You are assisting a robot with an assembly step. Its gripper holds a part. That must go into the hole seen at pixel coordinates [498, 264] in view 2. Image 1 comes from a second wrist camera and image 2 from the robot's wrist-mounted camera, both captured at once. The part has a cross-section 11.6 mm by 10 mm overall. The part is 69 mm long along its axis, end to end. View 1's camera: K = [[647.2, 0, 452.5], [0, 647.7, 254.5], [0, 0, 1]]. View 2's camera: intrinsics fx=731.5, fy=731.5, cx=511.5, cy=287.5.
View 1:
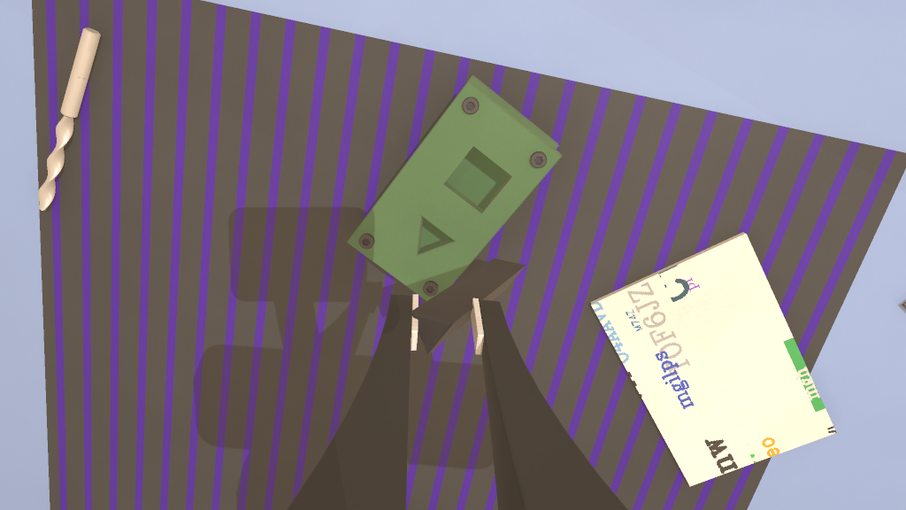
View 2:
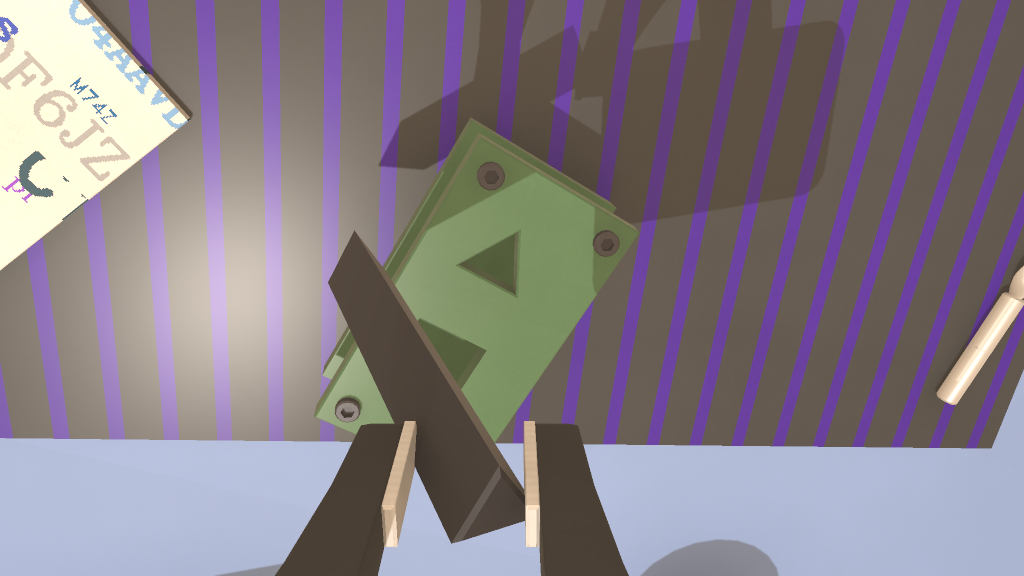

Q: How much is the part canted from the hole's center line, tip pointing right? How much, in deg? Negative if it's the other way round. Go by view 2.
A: -16
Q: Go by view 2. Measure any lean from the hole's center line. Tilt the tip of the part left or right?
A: Right
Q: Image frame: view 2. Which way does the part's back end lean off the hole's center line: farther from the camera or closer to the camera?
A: farther
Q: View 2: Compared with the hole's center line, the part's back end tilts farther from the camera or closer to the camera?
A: farther
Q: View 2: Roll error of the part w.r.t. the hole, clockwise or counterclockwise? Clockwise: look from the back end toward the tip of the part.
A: counterclockwise
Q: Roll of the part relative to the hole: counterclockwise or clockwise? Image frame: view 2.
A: counterclockwise
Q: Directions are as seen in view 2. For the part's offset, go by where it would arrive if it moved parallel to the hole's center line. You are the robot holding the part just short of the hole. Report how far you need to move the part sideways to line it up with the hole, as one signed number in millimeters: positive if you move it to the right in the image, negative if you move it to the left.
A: +28.1 mm
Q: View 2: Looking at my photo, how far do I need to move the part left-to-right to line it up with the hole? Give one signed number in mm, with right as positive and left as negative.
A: +28.1 mm
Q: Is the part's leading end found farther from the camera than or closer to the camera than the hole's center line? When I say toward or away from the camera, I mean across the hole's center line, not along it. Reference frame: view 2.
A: closer
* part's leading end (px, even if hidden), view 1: (508, 270)
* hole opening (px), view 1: (431, 237)
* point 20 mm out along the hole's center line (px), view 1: (423, 257)
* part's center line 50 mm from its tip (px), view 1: (457, 309)
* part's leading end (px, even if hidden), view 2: (356, 260)
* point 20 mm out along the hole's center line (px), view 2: (511, 302)
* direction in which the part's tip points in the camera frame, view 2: [-0.41, -0.45, 0.79]
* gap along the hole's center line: 8.5 mm
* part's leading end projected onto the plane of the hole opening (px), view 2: (358, 246)
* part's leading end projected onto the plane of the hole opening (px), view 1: (509, 261)
